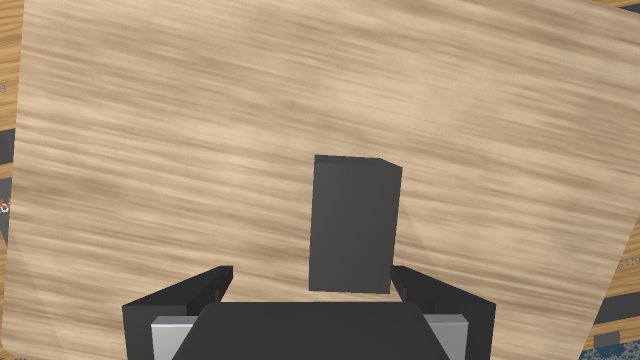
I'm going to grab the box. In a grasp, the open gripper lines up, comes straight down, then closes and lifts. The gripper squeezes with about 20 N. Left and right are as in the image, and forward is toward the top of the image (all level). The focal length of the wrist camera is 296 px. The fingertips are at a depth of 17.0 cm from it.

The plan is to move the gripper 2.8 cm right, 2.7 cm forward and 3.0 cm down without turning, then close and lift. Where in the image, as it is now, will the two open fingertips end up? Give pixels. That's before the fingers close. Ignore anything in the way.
(285, 211) and (420, 212)

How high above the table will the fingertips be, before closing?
3.5 cm

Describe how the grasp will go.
It's held firmly, and lifts cleanly.
